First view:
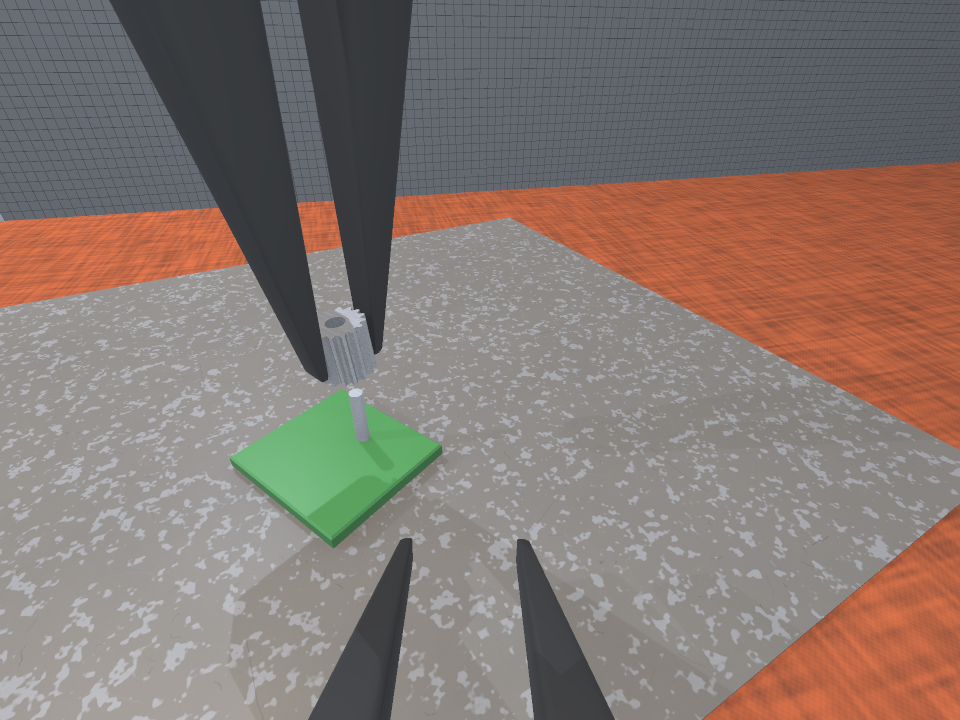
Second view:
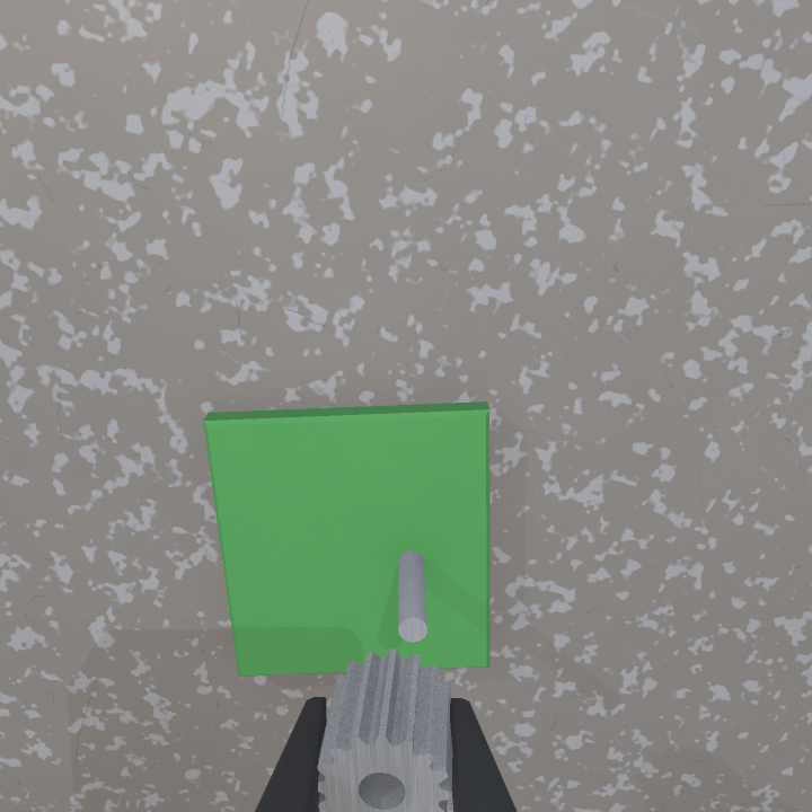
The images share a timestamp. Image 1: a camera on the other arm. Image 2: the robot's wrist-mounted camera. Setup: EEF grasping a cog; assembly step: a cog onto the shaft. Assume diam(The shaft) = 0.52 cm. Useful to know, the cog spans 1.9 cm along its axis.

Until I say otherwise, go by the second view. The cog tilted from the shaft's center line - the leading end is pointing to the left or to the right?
Right

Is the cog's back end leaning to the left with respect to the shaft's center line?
Yes

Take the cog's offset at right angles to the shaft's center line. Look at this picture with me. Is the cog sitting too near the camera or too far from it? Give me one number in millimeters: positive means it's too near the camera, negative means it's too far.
-3.2 mm

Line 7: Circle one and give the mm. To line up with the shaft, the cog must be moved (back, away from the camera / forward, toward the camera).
Forward, toward the camera, 3.2 mm

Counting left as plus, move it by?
-3.6 mm

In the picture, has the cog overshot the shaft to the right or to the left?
It has overshot to the left.

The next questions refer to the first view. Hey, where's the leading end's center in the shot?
[348, 369]

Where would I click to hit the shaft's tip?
[355, 392]

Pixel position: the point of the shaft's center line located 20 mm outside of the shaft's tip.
[347, 347]

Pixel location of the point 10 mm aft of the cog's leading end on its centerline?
[341, 345]

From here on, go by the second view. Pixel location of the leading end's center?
[393, 699]

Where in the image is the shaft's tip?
[413, 629]

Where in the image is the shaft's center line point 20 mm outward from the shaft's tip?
[415, 709]

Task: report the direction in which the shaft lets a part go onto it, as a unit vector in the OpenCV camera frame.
[-0.01, -0.36, 0.93]

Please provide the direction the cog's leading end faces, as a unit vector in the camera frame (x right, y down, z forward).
[0.07, -0.34, 0.94]

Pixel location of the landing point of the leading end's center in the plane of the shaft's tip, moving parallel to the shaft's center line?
[393, 645]

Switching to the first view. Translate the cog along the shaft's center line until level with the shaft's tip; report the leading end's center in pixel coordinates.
[353, 400]

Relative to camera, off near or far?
Near
